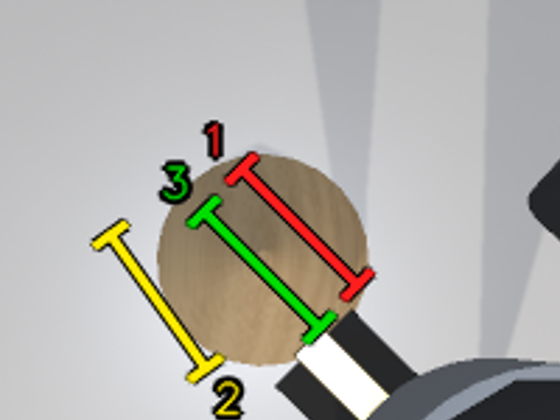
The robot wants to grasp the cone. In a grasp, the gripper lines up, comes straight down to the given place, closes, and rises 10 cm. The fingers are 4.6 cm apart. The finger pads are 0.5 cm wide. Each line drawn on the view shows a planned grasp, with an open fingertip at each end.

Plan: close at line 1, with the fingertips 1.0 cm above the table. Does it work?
No
